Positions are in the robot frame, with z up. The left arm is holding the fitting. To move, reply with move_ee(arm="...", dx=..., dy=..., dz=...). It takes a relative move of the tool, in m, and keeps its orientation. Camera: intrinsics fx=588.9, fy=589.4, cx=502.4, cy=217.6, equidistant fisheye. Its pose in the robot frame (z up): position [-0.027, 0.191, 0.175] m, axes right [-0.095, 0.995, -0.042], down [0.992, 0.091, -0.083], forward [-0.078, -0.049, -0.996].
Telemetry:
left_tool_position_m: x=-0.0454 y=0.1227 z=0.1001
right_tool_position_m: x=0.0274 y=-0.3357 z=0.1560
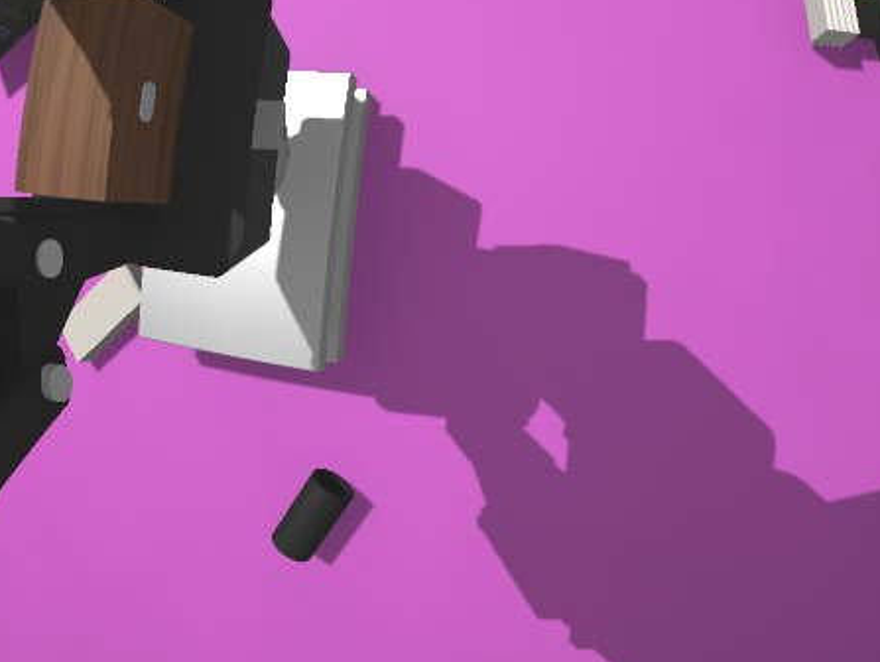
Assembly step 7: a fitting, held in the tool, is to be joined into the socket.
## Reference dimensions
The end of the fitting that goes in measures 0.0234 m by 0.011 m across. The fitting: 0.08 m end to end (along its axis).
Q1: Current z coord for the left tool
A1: 0.1001 m
